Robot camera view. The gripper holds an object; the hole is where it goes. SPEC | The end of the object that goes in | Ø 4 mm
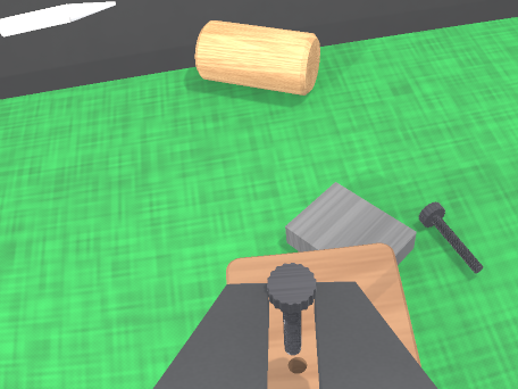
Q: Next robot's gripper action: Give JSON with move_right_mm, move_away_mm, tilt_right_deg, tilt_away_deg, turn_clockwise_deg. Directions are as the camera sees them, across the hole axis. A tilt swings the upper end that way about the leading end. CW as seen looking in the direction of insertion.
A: {"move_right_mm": 0.7, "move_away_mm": -1.3, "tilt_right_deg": -2, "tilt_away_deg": 2, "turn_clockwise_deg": 0}
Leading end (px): (292, 348)
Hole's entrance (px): (297, 365)
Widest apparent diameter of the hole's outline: 19 px
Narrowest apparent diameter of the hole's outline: 17 px
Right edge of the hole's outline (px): (307, 364)
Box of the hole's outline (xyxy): [288, 357, 307, 373]
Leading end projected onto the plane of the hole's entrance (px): (294, 360)
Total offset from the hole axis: 1.5 mm
